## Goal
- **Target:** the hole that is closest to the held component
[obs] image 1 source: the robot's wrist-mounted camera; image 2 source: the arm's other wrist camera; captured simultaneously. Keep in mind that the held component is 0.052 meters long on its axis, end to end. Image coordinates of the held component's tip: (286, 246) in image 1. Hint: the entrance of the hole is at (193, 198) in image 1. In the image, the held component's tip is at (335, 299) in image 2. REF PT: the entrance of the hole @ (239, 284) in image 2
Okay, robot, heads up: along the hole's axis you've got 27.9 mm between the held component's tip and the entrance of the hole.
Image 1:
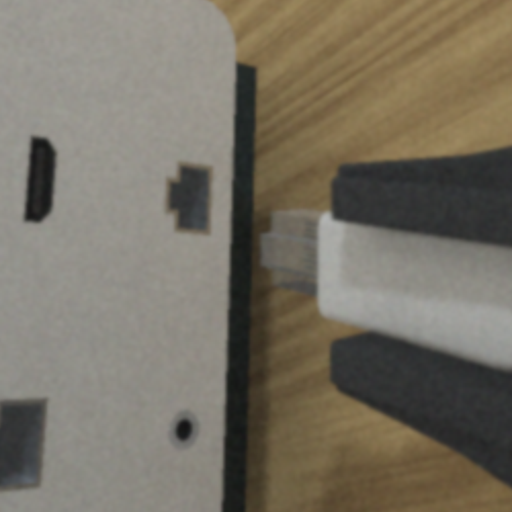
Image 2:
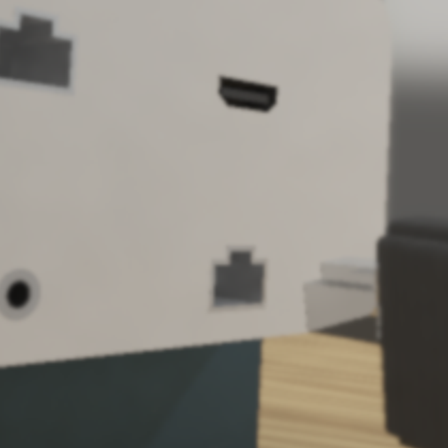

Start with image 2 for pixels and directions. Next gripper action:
Tilt the held component's rear end 9° away from the camera, pivoting on its tip. Turn it 9° clockwise, as seen from its rear end. Move the held component 10 mm away from the camera. Then slide it straight in.
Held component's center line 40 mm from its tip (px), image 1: (501, 290)
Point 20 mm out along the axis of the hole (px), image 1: (260, 189)
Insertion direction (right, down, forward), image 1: [-0.61, 0.15, 0.78]
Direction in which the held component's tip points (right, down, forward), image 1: [-0.59, -0.01, 0.81]
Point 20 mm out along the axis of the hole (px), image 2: (334, 297)
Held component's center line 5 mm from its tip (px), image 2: (360, 302)
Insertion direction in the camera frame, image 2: [-0.74, 0.01, 0.67]
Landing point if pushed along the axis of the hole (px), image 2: (195, 280)
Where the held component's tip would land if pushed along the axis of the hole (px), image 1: (187, 250)
